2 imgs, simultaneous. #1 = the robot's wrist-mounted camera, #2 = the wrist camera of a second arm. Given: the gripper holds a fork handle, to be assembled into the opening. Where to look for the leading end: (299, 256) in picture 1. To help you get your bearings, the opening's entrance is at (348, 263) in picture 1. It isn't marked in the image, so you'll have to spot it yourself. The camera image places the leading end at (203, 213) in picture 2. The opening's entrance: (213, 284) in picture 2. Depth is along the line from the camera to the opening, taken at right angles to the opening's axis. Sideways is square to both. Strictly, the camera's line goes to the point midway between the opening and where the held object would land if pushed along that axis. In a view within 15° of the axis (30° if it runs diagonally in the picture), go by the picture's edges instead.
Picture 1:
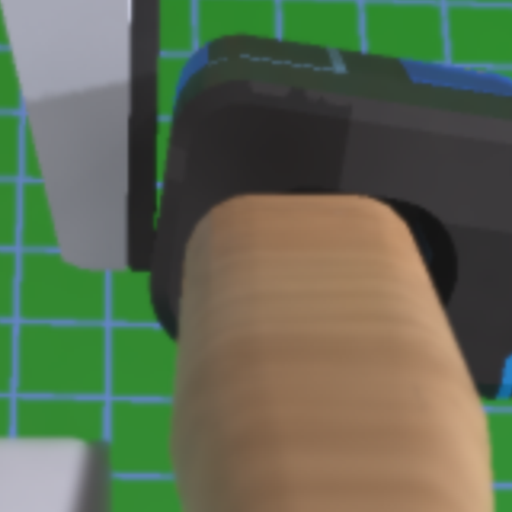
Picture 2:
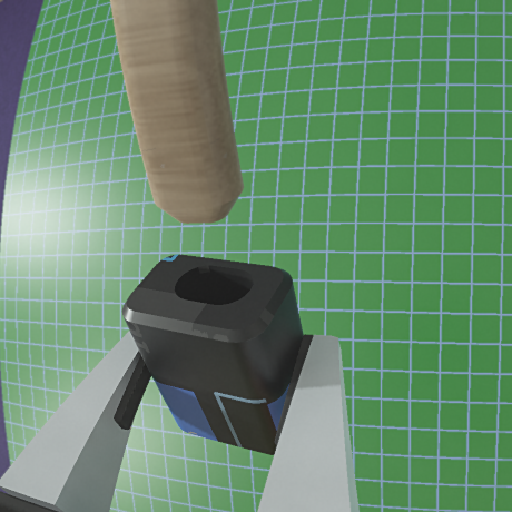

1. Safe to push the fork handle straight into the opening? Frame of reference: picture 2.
Not yet. Twist the fork handle 8.5° clockwise, as seen from its tail end. Shift the fork handle 1.7 mm left and 5.6 mm farther from the camera. Then slide it straight in.

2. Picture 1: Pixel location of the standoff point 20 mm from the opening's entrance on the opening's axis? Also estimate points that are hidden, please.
(362, 318)

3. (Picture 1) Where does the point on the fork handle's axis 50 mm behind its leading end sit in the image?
(328, 440)

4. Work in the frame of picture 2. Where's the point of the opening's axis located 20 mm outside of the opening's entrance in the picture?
(187, 193)

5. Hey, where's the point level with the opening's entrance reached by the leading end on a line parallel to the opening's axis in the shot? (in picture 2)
(226, 298)

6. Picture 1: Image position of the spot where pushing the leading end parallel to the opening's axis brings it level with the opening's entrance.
(292, 212)

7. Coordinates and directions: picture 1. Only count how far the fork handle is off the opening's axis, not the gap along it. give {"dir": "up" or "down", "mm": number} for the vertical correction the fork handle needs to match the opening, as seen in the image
{"dir": "down", "mm": 3.9}
